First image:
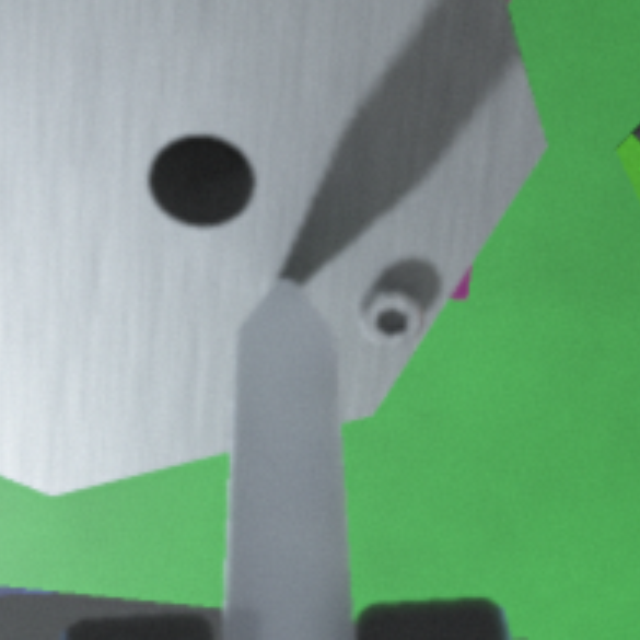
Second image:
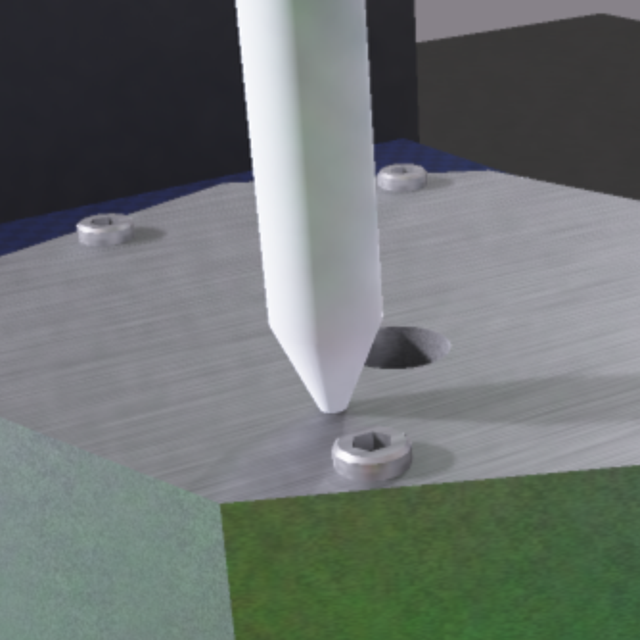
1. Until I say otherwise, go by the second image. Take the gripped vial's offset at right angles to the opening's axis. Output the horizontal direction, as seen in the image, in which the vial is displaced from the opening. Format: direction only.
left
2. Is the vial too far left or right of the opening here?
left
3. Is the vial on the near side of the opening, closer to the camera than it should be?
Yes
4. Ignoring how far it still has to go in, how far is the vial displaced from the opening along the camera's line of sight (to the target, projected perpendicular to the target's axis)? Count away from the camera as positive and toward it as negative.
-13.0 mm
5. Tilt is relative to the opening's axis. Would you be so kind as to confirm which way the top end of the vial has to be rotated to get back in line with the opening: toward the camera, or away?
Away
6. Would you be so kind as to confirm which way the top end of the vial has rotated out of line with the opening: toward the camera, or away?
Toward
